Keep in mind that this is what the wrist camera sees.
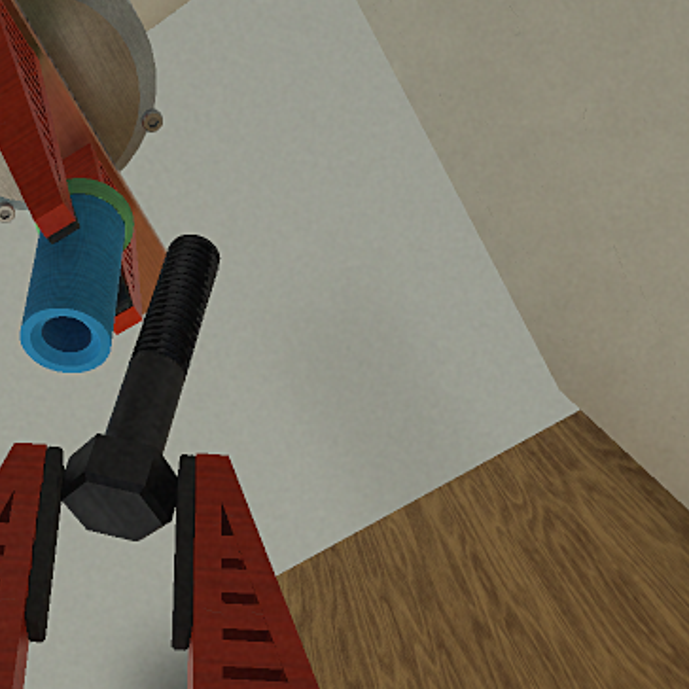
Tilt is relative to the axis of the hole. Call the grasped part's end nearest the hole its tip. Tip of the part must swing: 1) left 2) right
1
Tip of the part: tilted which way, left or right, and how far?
10° to the right
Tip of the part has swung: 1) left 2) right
2
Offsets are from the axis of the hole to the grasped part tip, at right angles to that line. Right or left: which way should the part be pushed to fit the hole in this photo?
It should be pushed to the left.
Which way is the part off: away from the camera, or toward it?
toward
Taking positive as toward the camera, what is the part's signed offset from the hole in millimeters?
+25.2 mm
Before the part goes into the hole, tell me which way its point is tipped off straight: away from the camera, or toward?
Toward
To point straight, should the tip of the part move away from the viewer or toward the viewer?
away
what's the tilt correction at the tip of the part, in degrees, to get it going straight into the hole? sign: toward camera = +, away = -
-2°
